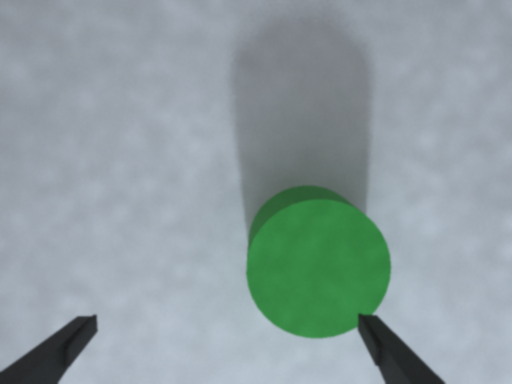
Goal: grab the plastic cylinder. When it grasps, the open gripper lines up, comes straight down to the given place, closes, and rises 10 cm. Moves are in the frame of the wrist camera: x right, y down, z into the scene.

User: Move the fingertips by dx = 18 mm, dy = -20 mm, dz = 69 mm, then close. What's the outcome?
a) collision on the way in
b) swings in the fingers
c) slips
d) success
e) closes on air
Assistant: a

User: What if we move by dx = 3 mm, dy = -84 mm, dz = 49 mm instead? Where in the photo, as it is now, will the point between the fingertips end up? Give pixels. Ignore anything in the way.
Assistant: [240, 103]

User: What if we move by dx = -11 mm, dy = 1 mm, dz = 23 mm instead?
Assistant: [203, 306]

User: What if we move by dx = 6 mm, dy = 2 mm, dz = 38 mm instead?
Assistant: [248, 300]

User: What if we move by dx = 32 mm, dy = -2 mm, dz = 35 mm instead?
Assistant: [309, 291]
